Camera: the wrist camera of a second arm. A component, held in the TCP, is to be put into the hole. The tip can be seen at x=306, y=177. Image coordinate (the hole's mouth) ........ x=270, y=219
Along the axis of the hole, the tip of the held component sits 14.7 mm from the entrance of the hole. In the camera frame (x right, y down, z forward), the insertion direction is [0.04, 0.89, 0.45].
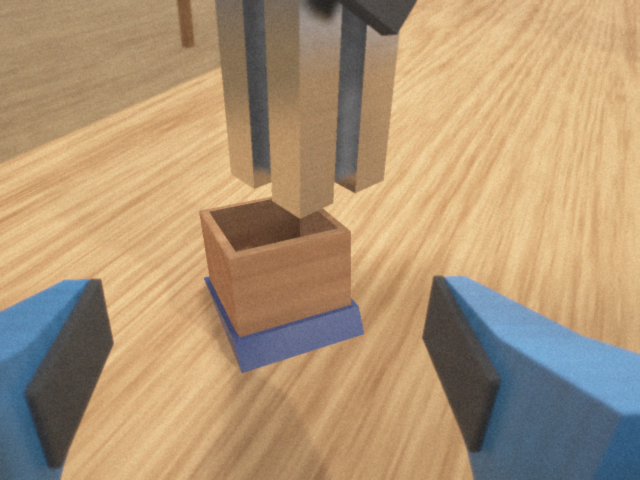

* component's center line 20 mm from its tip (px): x=307, y=107
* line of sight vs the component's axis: 62.0°
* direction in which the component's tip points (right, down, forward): [-0.01, 0.82, 0.58]
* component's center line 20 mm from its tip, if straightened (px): x=303, y=103
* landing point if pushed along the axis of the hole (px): x=308, y=225
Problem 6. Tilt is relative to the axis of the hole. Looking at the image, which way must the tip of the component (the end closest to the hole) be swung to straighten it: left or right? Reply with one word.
right
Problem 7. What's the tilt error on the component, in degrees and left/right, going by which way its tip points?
2.3° left
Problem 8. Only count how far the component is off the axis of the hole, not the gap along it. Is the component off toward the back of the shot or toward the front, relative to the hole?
Toward the front
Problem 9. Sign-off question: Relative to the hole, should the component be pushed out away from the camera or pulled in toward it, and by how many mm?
Out away from the camera, 5.9 mm
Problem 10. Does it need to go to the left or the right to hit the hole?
left
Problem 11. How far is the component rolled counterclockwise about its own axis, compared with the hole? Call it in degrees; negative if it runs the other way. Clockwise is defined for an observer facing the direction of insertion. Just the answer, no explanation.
17.0
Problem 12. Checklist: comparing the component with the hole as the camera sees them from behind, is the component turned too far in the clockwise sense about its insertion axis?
No
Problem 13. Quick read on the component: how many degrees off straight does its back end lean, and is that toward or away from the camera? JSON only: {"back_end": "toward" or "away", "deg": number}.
{"back_end": "toward", "deg": 8.5}
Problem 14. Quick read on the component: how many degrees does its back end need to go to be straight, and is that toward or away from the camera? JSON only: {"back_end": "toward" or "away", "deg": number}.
{"back_end": "away", "deg": 8.5}
